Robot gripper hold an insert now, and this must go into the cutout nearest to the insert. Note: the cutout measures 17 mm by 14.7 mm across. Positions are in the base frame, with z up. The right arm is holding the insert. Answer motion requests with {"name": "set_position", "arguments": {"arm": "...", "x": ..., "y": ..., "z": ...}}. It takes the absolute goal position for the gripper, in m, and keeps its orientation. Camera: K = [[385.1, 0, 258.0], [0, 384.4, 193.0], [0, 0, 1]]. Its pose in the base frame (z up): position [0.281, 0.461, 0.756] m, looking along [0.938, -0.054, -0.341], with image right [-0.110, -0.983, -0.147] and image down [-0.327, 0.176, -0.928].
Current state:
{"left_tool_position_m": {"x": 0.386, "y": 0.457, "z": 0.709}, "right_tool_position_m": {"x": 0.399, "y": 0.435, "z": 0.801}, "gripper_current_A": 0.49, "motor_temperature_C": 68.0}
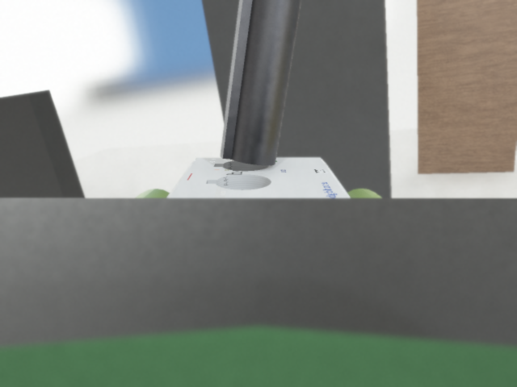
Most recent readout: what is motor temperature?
68.0 C
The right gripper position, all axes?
{"x": 0.399, "y": 0.435, "z": 0.801}
